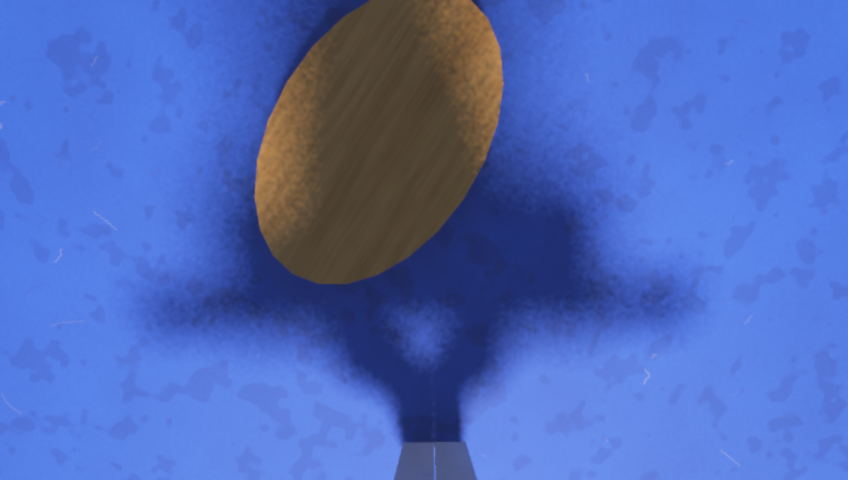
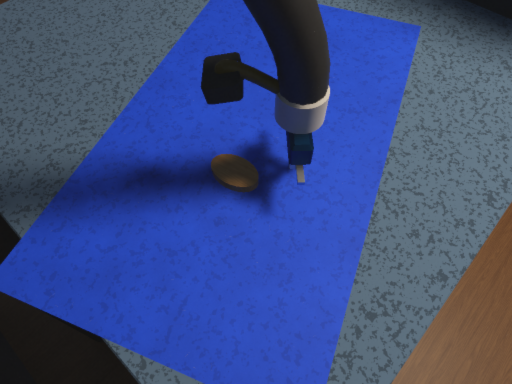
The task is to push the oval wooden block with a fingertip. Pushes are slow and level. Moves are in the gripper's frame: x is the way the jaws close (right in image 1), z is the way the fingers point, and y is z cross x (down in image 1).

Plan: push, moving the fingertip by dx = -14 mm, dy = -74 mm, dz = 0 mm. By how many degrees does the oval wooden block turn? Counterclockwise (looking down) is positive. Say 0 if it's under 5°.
-22

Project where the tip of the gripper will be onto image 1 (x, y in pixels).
[365, 163]

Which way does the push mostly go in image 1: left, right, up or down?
up

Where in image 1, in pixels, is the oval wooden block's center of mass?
[379, 141]

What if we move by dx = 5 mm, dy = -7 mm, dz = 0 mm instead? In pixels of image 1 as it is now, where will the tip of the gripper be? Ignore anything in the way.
[455, 433]
